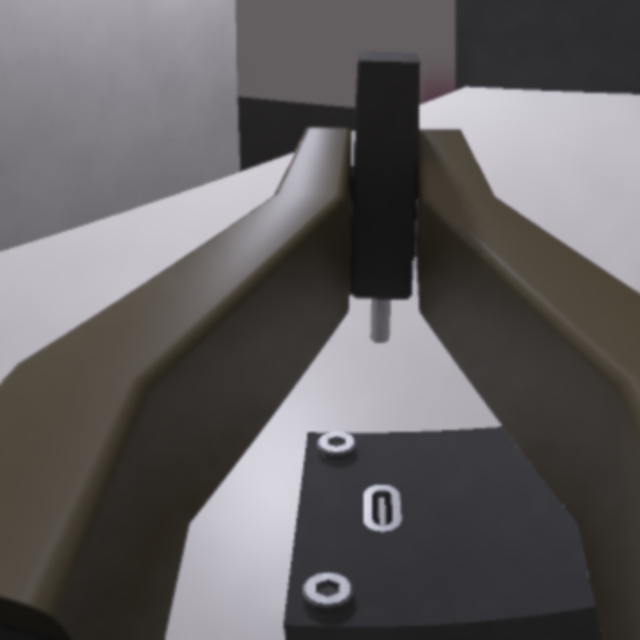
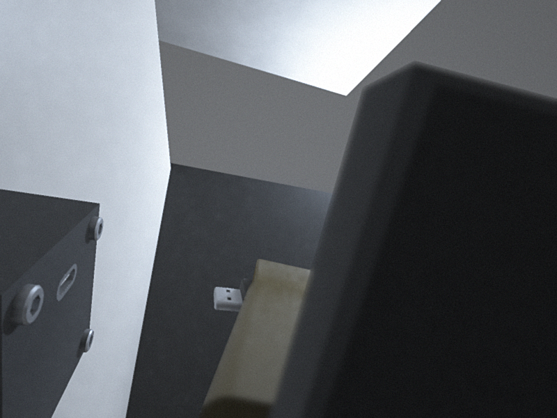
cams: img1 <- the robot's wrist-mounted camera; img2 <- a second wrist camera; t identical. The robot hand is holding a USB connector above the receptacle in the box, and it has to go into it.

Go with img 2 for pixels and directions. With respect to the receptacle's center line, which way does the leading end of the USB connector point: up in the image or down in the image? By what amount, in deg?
Up, 2 degrees
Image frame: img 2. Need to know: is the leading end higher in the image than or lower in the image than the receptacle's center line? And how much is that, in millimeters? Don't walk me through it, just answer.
Lower, 1 mm
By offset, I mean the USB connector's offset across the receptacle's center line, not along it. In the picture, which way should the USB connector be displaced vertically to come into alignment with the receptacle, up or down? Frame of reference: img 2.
Up
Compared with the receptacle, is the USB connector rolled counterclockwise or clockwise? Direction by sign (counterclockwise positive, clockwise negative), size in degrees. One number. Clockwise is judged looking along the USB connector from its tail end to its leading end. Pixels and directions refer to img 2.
-1
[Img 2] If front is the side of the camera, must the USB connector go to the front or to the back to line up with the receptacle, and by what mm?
To the back, 2 mm.
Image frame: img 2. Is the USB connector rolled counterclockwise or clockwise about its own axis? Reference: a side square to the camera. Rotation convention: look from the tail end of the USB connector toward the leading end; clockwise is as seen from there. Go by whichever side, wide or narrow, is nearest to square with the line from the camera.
Counterclockwise
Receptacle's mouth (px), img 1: x=382, y=507
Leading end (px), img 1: x=379, y=329
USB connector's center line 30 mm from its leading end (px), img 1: x=387, y=107
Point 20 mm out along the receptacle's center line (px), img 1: x=381, y=408
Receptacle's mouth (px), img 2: x=67, y=281
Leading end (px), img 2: x=214, y=297
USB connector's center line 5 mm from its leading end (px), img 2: x=233, y=299
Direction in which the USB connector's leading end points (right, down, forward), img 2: [-0.94, -0.19, -0.29]
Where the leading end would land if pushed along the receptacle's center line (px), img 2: x=63, y=286
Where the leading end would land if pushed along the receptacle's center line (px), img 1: x=381, y=516
